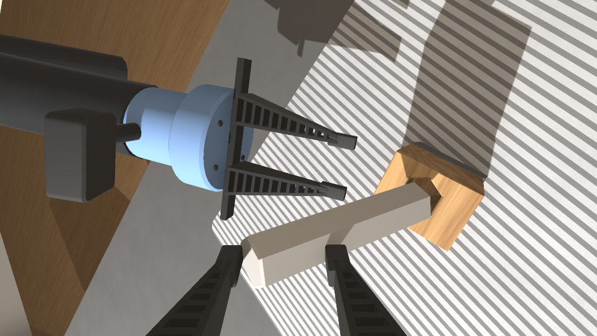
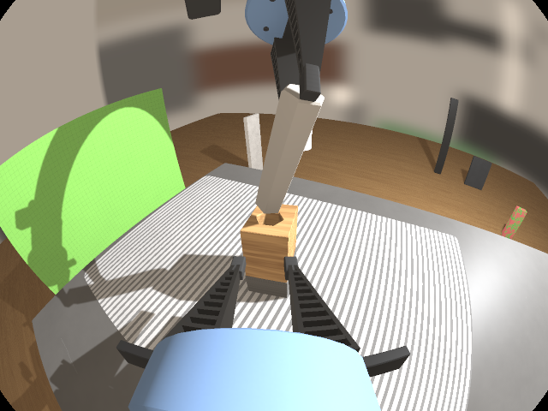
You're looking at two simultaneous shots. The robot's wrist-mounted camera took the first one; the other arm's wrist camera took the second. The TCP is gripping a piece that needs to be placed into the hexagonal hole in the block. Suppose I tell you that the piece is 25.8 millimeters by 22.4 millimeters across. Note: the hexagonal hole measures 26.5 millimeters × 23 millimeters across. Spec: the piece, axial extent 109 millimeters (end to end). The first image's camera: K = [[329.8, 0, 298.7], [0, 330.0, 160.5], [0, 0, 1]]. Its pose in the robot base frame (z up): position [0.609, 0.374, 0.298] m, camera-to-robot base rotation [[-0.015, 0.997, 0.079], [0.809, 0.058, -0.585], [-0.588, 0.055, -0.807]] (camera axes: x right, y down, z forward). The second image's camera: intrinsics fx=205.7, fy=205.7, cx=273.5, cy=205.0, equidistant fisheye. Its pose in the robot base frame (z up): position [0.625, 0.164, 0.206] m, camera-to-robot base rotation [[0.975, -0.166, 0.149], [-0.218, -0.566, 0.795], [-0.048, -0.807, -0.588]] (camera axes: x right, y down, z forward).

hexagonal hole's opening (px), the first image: (419, 196)
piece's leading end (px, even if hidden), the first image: (415, 202)
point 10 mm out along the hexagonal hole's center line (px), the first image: (416, 199)
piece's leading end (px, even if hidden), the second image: (268, 203)
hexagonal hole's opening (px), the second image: (269, 218)
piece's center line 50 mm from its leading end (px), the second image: (281, 165)
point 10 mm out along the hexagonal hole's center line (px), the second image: (269, 208)
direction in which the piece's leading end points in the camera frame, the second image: [-0.19, 0.55, 0.81]
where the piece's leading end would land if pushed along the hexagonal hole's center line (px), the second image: (269, 217)
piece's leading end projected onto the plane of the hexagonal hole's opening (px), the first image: (419, 196)
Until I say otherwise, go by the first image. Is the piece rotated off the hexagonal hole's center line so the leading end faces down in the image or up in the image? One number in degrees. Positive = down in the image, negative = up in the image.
-6
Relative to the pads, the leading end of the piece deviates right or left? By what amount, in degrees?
right, 58°
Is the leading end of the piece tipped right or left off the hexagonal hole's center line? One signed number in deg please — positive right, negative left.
30
